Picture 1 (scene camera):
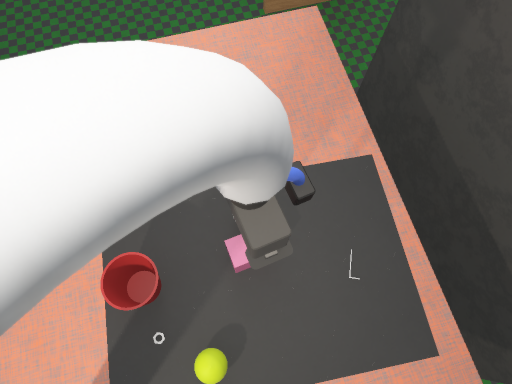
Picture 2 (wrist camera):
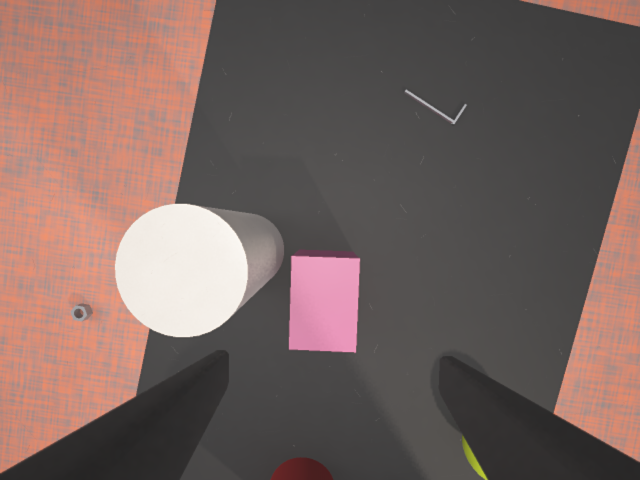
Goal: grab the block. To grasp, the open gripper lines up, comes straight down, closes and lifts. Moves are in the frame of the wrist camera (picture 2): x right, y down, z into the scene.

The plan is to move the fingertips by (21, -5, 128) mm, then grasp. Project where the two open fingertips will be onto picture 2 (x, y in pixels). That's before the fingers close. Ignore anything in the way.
(302, 294) and (401, 296)

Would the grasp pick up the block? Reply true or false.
false

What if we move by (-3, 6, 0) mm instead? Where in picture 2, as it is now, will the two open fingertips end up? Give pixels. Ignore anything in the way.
(220, 383) and (431, 389)

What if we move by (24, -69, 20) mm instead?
(296, 193) and (475, 195)

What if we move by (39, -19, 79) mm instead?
(327, 286) and (451, 288)

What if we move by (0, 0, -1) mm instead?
(228, 368) and (439, 374)

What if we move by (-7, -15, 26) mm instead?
(231, 311) and (401, 315)

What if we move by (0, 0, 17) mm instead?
(240, 351) and (423, 356)

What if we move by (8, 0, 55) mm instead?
(273, 326) and (414, 329)

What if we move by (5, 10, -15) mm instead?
(231, 419) and (473, 427)
